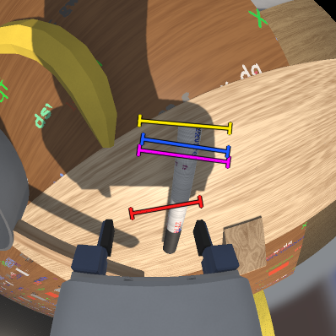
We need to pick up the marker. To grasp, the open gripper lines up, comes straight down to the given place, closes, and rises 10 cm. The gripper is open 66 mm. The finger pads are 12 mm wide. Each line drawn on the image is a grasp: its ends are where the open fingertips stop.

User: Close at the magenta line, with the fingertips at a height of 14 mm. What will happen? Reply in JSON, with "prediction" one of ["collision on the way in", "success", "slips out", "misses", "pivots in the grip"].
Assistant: {"prediction": "slips out"}
